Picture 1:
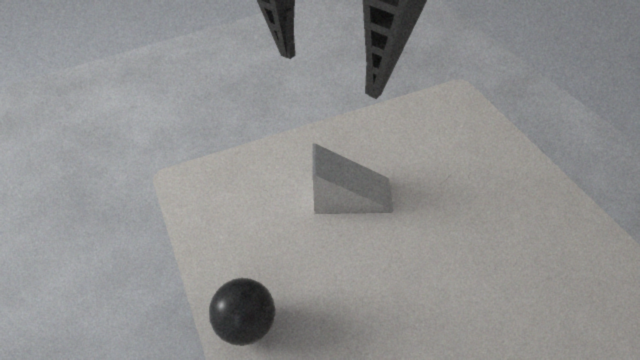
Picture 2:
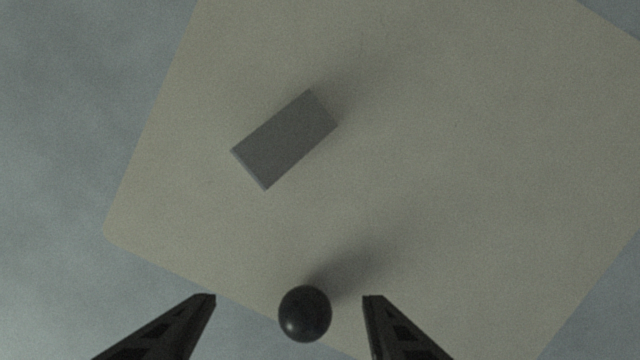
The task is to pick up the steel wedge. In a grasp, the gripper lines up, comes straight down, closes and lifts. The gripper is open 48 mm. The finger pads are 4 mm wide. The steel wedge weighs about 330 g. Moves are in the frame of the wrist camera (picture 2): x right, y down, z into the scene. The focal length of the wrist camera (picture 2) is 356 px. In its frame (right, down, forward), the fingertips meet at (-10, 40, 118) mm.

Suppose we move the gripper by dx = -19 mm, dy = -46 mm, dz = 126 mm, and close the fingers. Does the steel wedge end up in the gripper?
No
